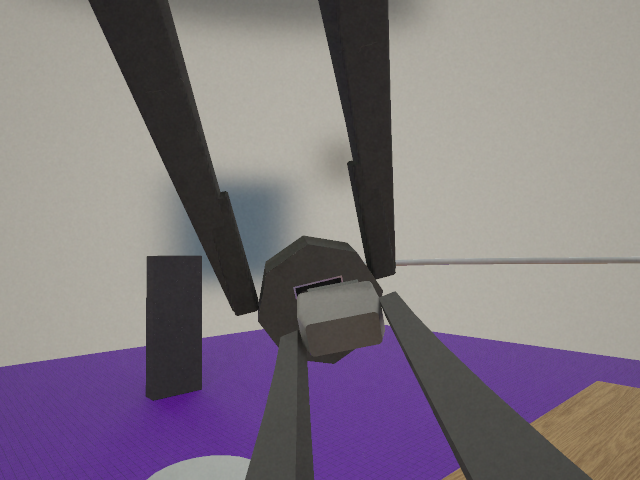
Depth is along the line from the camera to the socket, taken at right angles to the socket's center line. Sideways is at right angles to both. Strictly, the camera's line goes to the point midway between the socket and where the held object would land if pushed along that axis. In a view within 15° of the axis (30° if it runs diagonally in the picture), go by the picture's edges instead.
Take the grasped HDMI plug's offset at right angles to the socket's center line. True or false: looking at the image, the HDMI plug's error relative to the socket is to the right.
True

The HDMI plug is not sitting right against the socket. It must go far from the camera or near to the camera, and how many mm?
Far from the camera, by 3.4 mm.

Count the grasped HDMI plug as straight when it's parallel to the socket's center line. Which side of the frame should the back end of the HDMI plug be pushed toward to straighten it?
Right
